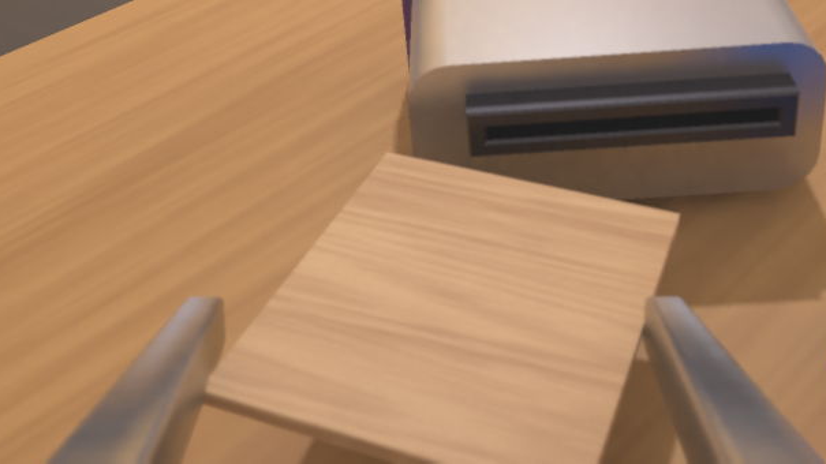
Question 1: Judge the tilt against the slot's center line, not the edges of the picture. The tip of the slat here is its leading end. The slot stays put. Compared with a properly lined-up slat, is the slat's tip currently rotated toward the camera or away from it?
The tip is rotated 6° away from the camera.
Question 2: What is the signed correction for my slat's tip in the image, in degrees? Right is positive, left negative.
-20°
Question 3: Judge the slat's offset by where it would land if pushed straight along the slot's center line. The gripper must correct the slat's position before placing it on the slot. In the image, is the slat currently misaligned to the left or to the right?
To the left
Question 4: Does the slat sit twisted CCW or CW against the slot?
It sits twisted 4° CW.
